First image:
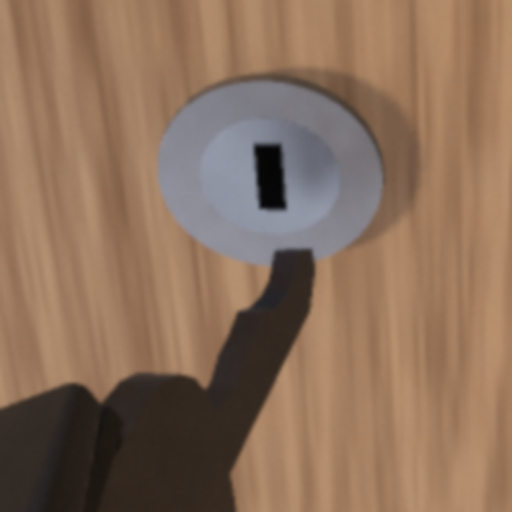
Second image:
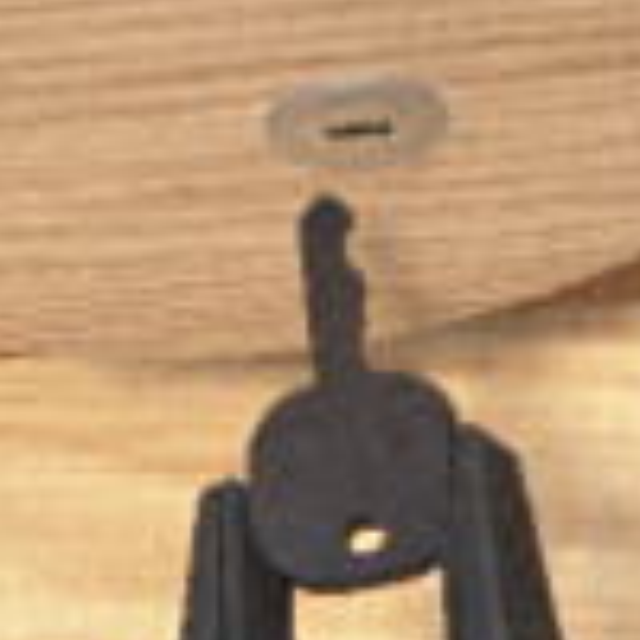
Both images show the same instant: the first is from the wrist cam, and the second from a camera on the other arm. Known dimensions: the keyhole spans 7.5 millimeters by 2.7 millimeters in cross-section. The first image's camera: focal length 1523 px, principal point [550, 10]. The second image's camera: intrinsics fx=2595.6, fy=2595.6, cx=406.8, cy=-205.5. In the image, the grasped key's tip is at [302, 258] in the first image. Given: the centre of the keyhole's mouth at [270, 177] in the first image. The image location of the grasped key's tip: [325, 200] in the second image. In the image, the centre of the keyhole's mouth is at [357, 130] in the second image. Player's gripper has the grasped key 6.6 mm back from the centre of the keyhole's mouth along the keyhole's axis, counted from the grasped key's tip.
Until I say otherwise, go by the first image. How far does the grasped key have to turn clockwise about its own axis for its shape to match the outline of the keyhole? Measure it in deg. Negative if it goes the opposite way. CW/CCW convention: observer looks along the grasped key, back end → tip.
7

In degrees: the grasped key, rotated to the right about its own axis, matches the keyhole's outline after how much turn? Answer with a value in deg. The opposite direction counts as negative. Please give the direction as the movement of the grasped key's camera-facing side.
7

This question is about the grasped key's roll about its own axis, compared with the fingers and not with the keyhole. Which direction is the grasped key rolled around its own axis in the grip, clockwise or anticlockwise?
Clockwise

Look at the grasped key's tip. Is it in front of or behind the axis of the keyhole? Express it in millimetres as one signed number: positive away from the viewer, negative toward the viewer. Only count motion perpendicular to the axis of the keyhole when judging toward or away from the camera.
3

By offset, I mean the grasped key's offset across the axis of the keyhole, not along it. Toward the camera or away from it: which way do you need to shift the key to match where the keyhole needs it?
Toward

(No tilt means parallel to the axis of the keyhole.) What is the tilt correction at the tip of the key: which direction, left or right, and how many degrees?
Left, 11°

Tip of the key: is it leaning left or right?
Right.
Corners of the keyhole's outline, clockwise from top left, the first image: [252, 143], [282, 143], [287, 209], [258, 209]
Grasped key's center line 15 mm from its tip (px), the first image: [245, 365]
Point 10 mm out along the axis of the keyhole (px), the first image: [254, 243]
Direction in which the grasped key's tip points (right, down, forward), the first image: [0.16, -0.45, 0.88]
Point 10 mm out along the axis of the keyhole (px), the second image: [364, 210]
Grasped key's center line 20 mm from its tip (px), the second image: [343, 349]
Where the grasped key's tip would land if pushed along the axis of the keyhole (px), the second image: [321, 147]
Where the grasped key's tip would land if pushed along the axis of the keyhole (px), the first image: [311, 214]

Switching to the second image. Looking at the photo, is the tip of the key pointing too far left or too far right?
It's pointing too far left.

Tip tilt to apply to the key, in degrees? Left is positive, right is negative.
-2°
